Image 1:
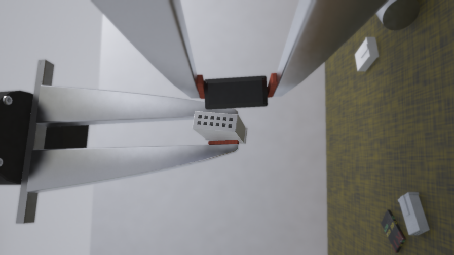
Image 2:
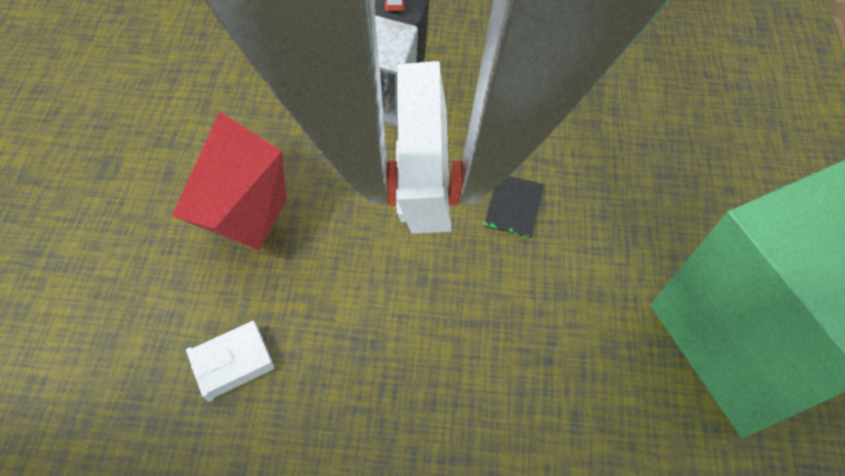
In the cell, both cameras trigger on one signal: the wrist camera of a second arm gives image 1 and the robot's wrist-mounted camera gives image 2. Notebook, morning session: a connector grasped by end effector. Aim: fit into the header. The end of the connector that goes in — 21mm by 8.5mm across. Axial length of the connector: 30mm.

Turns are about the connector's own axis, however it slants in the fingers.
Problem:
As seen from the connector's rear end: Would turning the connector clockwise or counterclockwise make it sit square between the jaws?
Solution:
Clockwise
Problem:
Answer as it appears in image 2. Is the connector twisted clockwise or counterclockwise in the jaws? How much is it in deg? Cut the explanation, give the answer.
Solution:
Counterclockwise, 7 degrees
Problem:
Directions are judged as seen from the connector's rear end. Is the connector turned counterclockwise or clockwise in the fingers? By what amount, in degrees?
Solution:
Counterclockwise, 7 degrees
